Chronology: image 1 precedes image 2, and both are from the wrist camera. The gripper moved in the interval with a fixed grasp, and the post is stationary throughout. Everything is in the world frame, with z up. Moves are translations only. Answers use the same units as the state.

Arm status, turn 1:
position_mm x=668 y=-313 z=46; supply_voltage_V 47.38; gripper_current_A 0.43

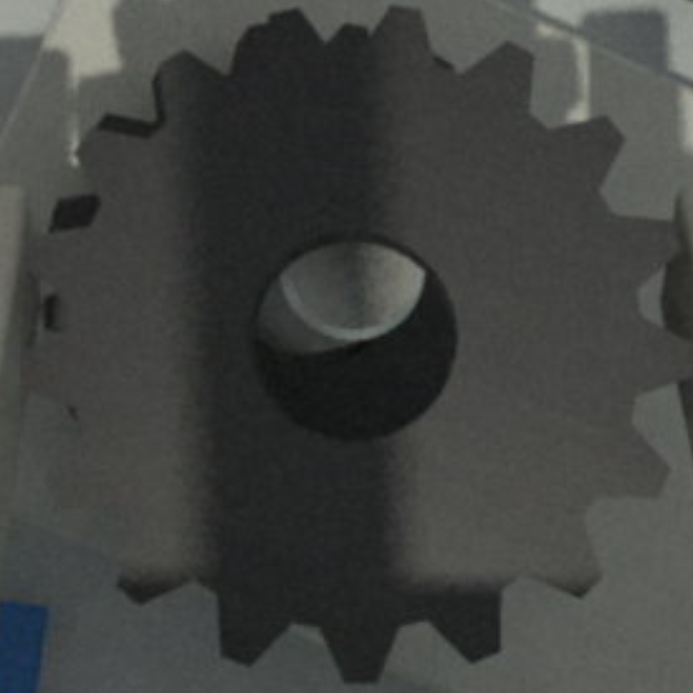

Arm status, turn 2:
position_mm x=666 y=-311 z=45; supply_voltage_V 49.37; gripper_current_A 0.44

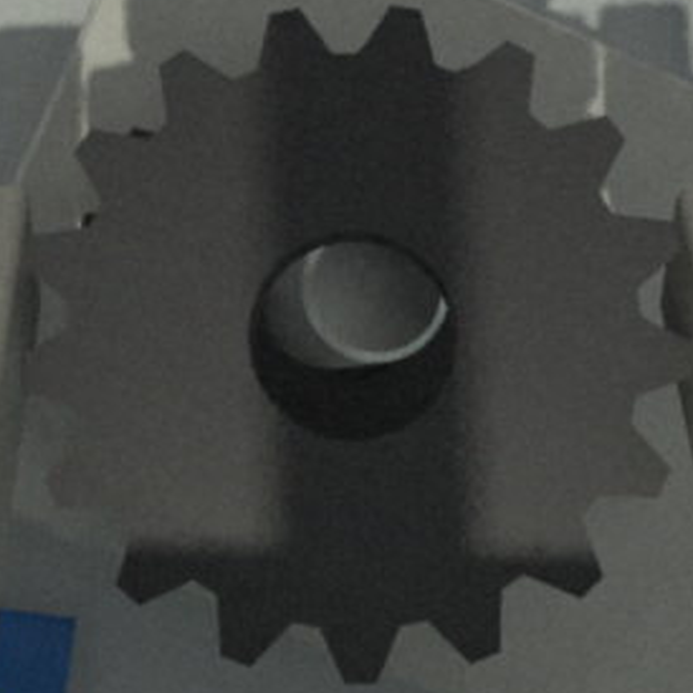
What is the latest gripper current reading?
0.44 A
